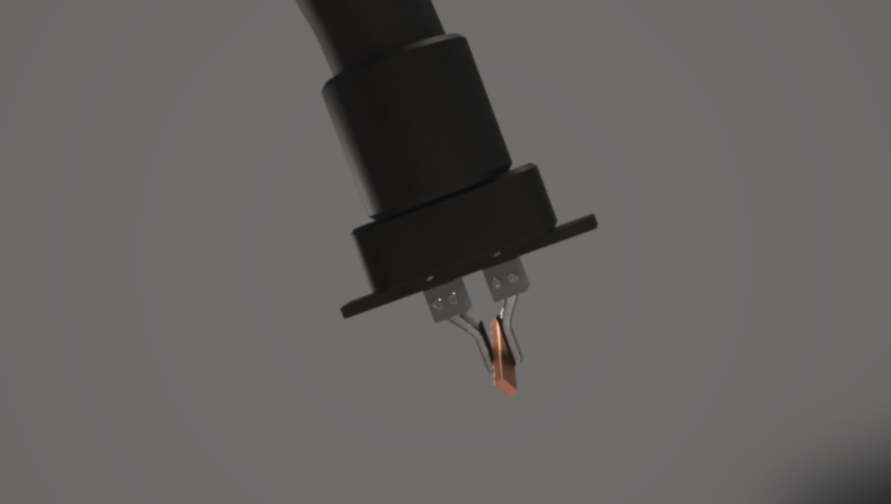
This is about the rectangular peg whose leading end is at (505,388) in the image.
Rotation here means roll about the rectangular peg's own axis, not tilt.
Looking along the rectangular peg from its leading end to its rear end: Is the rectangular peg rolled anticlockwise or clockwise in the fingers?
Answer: anticlockwise
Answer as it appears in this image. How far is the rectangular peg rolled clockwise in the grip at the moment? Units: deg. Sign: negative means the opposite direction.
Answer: -22
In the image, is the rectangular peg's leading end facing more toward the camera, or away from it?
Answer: toward
